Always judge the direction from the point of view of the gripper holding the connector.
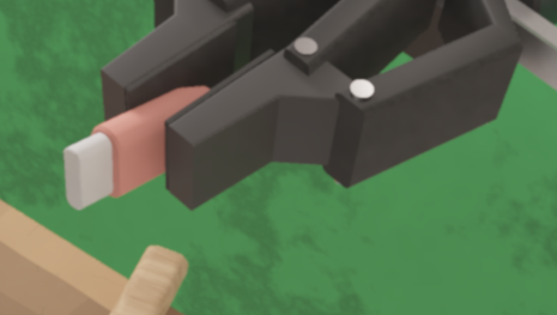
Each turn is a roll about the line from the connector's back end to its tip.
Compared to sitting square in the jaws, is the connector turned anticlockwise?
No
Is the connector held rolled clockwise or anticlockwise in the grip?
Clockwise
